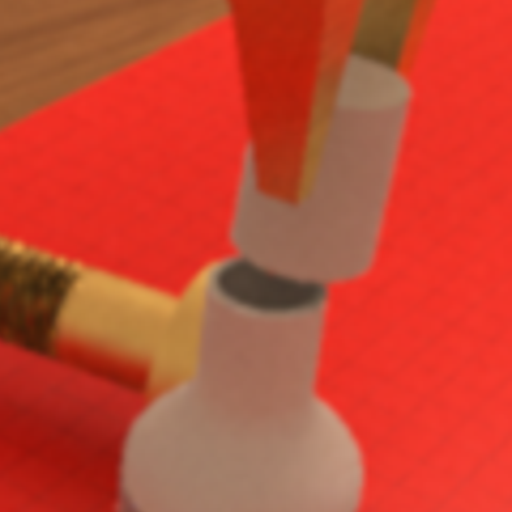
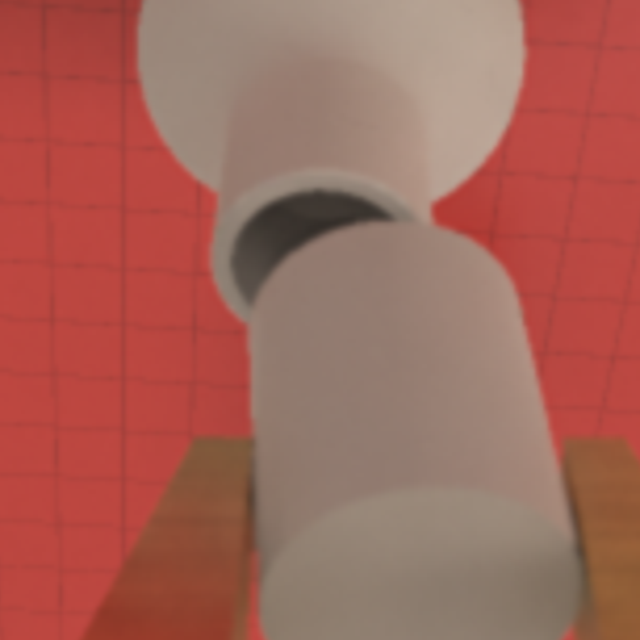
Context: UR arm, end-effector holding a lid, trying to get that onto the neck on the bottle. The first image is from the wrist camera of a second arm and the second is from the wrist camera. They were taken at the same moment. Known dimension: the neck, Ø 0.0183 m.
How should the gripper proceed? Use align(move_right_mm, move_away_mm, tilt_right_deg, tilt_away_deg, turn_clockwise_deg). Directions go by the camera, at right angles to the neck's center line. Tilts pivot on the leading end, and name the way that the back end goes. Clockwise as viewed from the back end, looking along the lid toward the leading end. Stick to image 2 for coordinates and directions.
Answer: align(-5.1, -2.4, -5, -2, 0)
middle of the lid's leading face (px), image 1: (301, 247)
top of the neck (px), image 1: (267, 284)
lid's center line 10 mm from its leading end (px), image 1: (314, 188)
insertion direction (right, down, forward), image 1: [-0.05, 0.86, 0.51]
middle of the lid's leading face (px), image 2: (384, 326)
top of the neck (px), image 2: (322, 265)
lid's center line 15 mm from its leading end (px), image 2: (402, 460)
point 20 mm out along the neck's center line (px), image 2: (315, 431)
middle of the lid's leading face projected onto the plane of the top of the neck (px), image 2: (384, 289)
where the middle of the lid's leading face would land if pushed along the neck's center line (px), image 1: (297, 275)
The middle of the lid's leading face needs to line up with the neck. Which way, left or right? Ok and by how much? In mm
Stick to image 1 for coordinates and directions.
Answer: 4.3 mm left
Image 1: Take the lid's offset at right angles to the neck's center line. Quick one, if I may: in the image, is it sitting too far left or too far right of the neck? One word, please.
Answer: right
